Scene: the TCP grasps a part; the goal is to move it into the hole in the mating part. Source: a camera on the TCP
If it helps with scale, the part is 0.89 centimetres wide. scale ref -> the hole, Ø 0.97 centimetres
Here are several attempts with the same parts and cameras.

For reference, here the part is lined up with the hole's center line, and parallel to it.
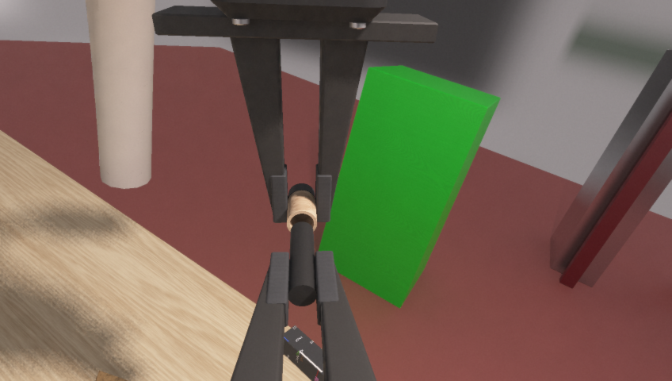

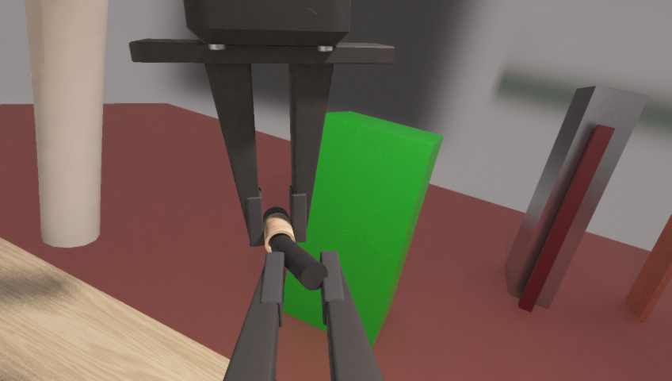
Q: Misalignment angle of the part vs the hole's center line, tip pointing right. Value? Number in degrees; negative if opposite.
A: -13.7
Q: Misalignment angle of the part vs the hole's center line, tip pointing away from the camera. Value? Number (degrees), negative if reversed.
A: 10.6
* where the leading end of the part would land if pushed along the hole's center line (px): [280, 239]
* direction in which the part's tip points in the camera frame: [-0.43, -0.14, 0.89]
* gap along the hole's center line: 5.2 mm

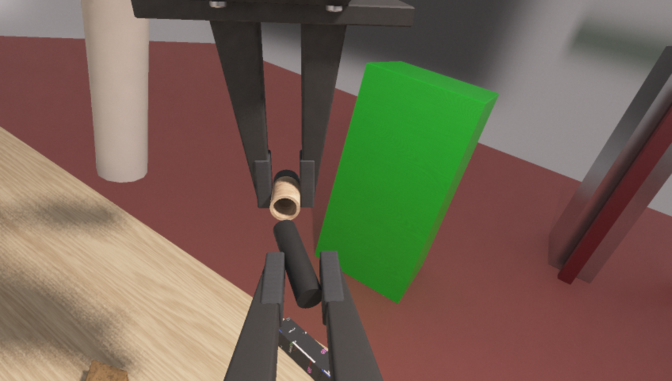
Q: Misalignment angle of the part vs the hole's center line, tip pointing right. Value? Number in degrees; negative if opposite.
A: -15.9
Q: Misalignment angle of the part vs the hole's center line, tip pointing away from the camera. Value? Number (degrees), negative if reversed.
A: -4.9
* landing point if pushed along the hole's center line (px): [285, 212]
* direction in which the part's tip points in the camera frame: [-0.34, -0.56, 0.76]
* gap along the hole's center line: 11.4 mm

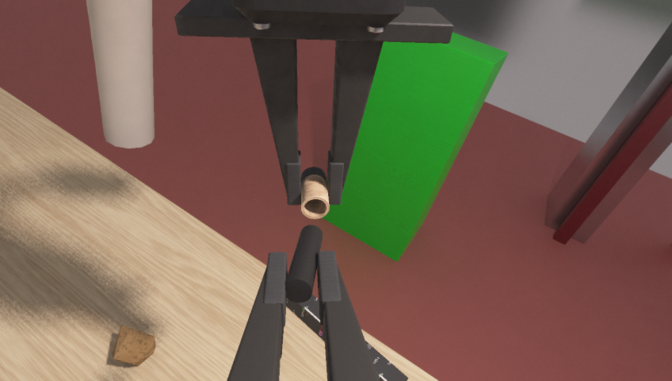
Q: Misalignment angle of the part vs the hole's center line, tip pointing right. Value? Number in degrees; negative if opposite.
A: 8.1
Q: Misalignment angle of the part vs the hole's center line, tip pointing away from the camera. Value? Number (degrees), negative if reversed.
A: 13.2
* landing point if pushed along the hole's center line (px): [310, 207]
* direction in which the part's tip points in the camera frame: [0.06, -0.39, 0.92]
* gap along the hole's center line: 16.8 mm

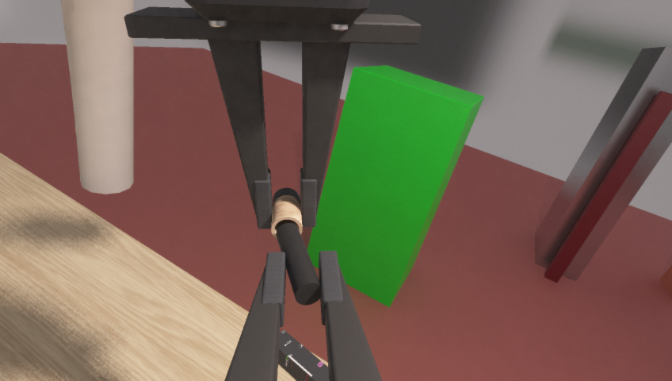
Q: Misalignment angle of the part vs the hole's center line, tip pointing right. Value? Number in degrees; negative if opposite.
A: -10.7
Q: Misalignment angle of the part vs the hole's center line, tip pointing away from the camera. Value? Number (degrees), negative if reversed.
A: 0.7
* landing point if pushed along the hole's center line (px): [287, 229]
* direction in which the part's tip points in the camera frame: [-0.31, -0.46, 0.83]
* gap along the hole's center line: 2.2 mm

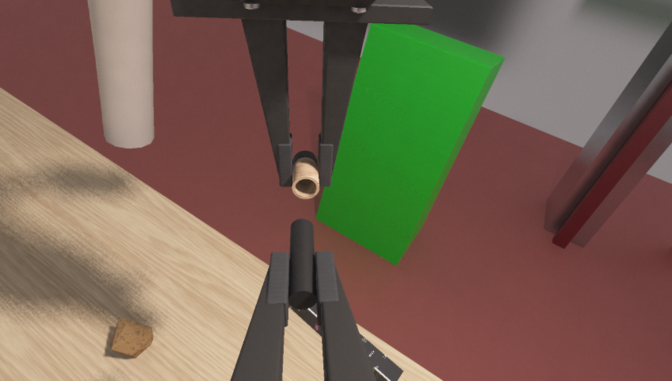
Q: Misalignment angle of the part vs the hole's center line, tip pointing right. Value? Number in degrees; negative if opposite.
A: 0.0
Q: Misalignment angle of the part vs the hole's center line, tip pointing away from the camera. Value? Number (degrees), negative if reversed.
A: 0.0
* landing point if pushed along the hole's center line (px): [301, 187]
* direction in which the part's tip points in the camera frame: [-0.08, -0.57, 0.81]
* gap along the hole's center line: 27.0 mm

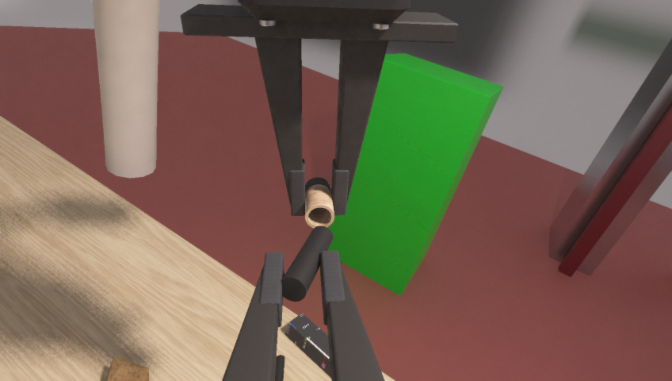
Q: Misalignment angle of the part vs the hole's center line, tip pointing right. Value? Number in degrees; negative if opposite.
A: 17.9
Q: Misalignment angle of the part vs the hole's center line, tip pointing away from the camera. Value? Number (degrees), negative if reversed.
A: 9.4
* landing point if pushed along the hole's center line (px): [320, 219]
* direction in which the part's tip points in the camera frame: [0.23, -0.37, 0.90]
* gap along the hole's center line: 10.8 mm

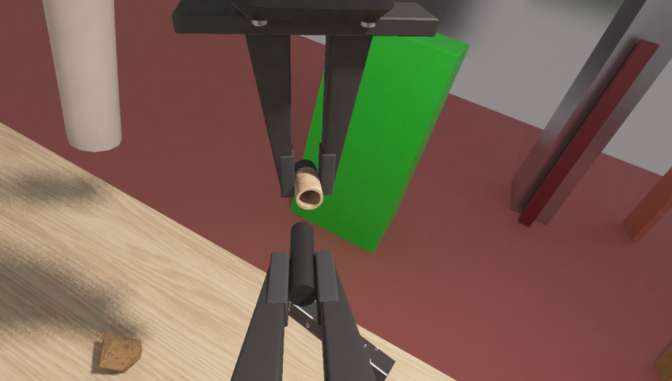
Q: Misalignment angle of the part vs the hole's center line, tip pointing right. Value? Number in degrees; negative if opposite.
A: 4.3
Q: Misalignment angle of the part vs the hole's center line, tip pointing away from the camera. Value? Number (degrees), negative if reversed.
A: 8.4
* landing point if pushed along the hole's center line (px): [296, 196]
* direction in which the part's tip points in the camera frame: [-0.09, -0.48, 0.87]
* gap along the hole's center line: 22.6 mm
